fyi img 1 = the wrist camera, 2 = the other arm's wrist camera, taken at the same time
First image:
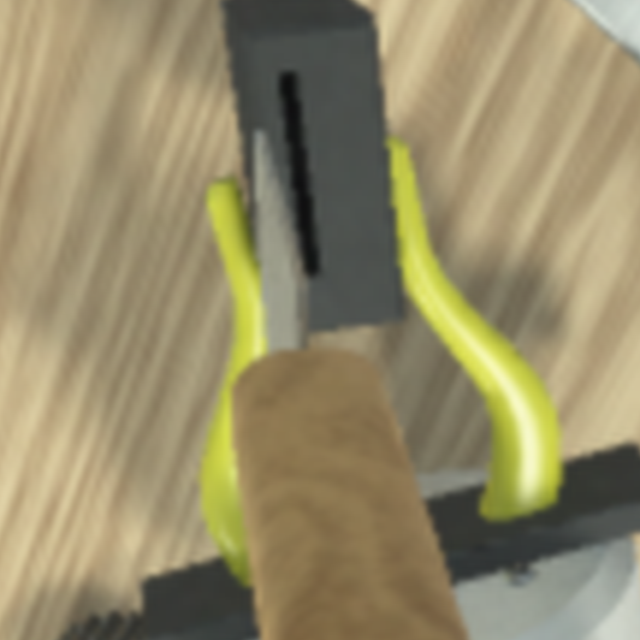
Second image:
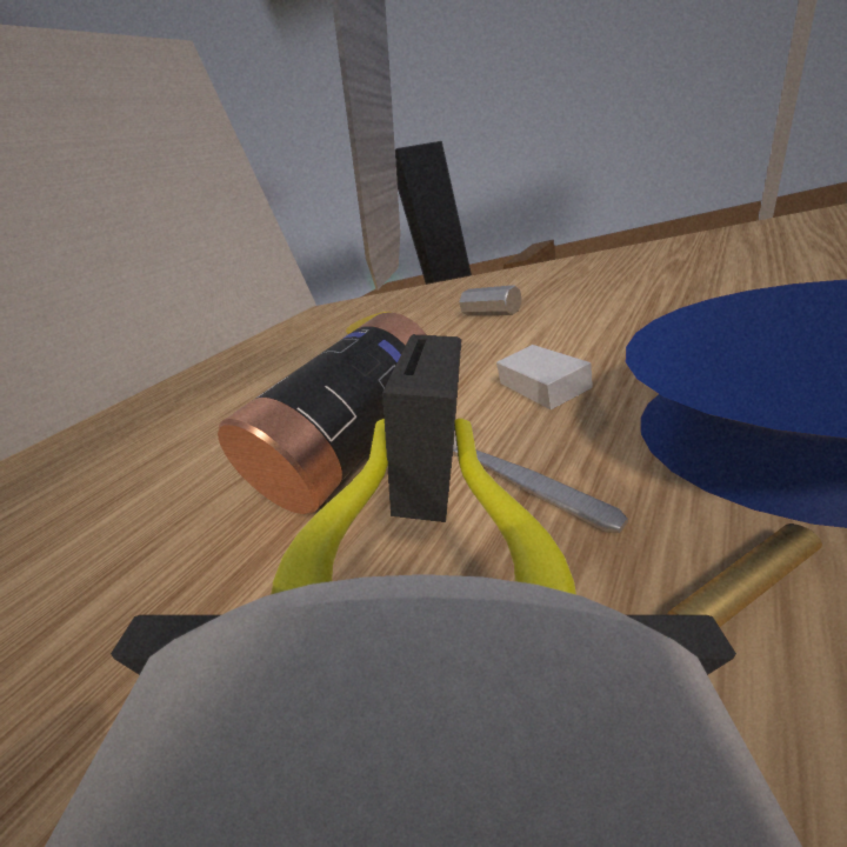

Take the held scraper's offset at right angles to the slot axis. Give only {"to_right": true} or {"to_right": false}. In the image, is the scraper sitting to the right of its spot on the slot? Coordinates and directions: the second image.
{"to_right": false}
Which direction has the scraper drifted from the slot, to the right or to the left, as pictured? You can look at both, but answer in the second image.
It has drifted to the left.
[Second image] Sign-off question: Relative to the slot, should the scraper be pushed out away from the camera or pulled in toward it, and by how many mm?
In toward the camera, 1.6 mm
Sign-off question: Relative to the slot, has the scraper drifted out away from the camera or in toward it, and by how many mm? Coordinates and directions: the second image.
Out away from the camera, 1.6 mm
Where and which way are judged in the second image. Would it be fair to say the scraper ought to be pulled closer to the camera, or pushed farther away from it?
pulled
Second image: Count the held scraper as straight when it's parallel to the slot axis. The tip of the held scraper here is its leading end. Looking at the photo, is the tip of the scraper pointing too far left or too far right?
It's pointing too far right.
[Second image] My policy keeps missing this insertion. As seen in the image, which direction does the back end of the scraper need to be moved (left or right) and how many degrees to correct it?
Right, 3 degrees
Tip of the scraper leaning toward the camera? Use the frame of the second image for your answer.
No
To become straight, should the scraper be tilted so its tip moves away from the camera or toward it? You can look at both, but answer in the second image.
It should be tilted so its tip moves toward the camera.
